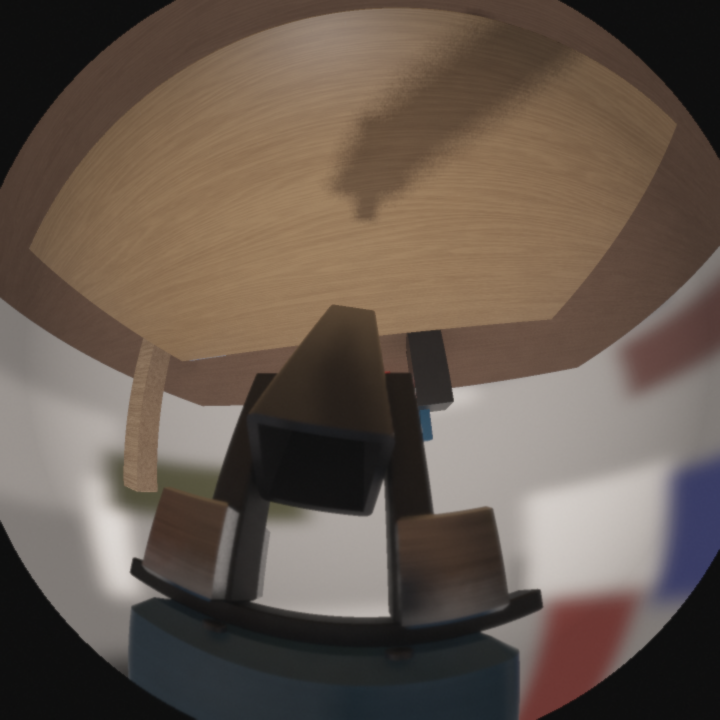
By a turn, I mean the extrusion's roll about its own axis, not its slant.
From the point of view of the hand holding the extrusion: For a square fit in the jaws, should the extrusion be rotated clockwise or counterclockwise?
counterclockwise

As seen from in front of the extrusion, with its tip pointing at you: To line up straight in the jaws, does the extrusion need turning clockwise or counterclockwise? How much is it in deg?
clockwise, 10 degrees

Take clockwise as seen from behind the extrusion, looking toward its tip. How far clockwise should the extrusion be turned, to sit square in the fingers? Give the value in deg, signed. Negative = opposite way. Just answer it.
-10
